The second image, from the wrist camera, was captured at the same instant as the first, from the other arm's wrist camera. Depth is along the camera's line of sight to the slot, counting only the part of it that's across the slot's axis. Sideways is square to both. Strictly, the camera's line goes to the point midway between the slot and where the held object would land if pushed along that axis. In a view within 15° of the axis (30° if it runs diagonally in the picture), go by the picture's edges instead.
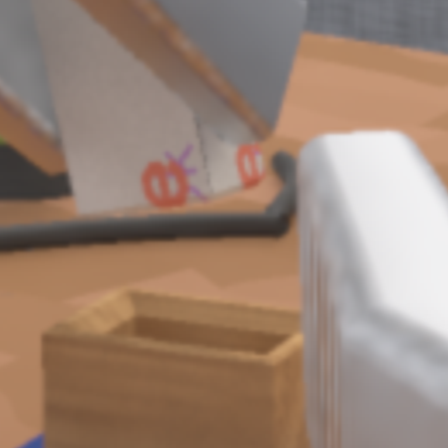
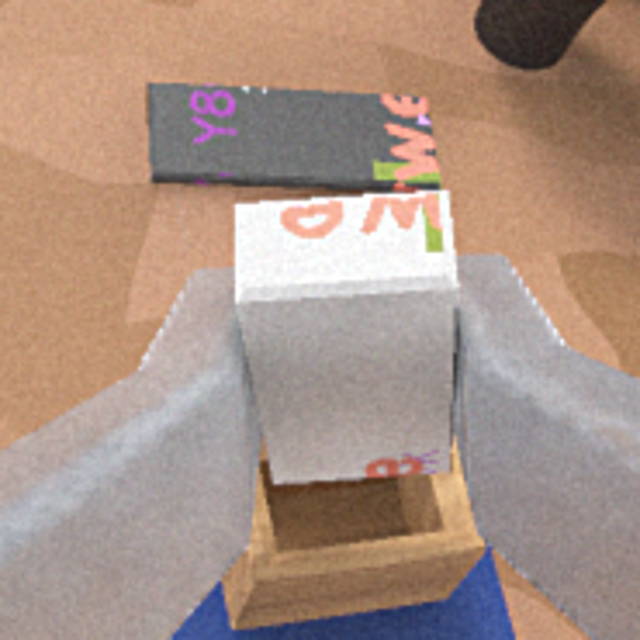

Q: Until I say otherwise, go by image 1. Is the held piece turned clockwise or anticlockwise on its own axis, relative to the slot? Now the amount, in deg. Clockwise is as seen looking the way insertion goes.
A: clockwise, 10°

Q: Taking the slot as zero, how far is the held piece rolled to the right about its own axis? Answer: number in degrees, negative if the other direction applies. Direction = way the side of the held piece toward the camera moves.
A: -10

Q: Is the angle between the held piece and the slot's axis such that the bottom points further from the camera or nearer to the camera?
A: nearer

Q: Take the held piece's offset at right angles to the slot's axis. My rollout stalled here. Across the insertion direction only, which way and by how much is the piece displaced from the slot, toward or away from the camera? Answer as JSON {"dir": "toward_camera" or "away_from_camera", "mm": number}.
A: {"dir": "away_from_camera", "mm": 1.4}

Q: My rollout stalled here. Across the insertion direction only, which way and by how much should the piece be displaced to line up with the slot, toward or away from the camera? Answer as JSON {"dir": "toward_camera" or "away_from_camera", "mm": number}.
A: {"dir": "toward_camera", "mm": 1.4}

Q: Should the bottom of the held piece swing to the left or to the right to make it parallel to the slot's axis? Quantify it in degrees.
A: left, 12°

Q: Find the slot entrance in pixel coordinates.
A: (193, 321)

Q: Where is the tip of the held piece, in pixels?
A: (173, 203)

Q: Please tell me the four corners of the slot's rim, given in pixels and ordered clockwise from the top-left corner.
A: (87, 324), (135, 297), (299, 318), (256, 347)

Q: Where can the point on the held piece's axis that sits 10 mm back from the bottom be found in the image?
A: (152, 110)

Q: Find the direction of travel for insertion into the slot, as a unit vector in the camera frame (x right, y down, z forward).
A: [0.00, 0.97, 0.25]

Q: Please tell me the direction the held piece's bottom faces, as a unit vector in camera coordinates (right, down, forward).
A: [0.21, 0.97, 0.08]

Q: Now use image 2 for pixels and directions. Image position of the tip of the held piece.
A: (360, 439)

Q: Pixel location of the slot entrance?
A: (355, 488)

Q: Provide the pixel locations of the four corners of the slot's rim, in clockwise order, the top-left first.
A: (260, 452), (426, 434), (450, 523), (281, 546)

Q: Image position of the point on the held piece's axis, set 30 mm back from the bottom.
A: (346, 281)

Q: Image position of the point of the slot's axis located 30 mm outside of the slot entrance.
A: (429, 358)

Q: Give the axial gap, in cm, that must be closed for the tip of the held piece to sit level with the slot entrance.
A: 1.25 cm

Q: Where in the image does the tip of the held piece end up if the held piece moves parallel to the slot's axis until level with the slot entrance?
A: (333, 488)

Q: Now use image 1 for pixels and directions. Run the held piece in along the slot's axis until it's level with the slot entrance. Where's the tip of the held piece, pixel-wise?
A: (174, 317)
